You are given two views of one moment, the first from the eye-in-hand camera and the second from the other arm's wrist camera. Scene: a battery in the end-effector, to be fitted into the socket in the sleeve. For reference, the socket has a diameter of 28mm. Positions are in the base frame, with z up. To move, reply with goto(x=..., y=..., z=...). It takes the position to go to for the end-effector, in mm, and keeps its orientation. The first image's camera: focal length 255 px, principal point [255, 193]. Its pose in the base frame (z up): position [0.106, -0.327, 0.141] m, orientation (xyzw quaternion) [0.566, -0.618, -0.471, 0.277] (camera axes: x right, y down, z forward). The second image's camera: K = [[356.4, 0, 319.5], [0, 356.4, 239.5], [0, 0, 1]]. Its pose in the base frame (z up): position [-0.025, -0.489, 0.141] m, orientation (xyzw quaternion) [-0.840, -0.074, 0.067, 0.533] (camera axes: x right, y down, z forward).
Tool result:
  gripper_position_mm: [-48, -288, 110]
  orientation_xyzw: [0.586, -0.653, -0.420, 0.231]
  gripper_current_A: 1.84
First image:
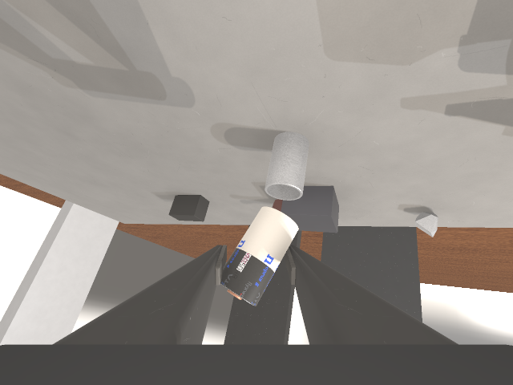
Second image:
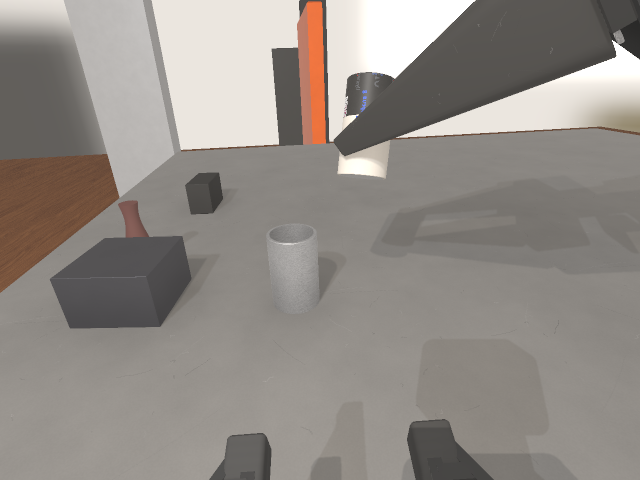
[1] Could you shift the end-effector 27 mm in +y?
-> goto(x=-48, y=-261, z=110)
